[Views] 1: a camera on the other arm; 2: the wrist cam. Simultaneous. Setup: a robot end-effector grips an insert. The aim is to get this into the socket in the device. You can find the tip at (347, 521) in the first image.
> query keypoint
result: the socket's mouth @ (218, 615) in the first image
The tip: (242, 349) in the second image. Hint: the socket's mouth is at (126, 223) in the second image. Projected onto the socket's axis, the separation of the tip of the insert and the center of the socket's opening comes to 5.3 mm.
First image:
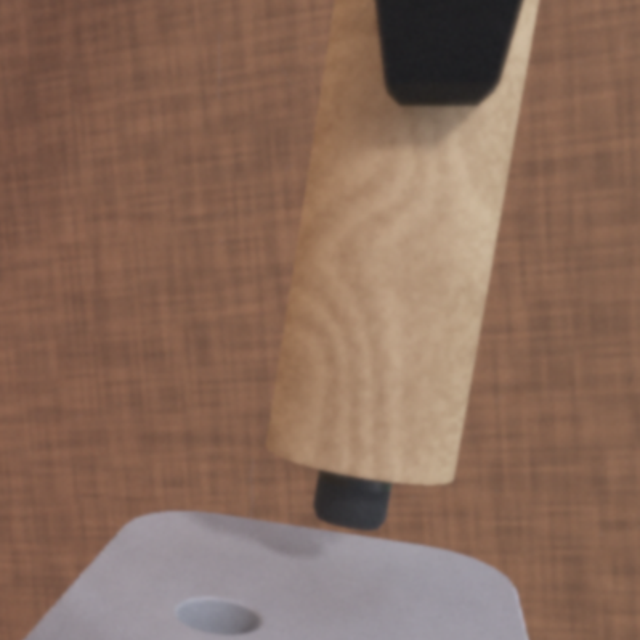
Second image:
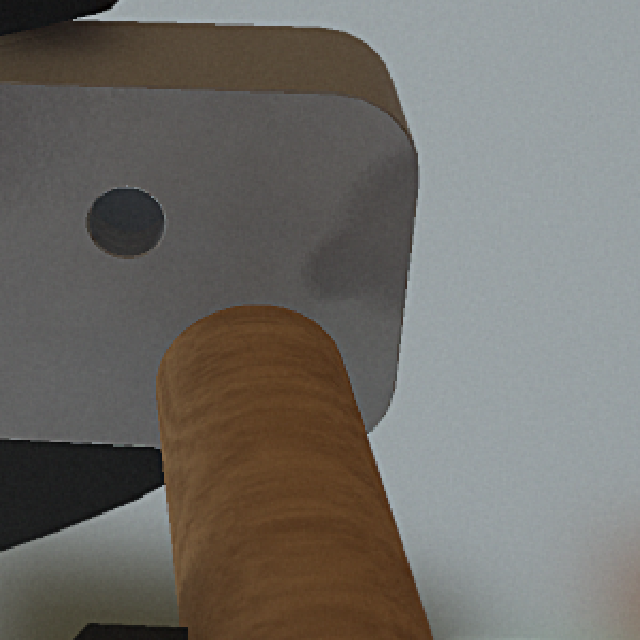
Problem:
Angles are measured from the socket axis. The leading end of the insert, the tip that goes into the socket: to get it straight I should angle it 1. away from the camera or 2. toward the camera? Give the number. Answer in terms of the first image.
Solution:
1
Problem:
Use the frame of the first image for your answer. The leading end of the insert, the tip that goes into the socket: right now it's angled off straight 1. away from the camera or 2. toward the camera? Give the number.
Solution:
2
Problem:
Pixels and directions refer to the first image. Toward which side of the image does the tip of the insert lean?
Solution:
Left
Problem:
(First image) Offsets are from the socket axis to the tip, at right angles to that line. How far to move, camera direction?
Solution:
8.6 mm toward the camera.
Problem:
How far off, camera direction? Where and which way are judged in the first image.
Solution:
8.6 mm too far from the camera.
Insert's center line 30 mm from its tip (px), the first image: (413, 124)
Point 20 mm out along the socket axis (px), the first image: (243, 338)
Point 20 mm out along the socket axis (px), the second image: (107, 356)
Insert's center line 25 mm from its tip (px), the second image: (291, 578)
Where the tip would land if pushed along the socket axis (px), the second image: (241, 315)
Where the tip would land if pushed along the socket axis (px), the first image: (340, 585)
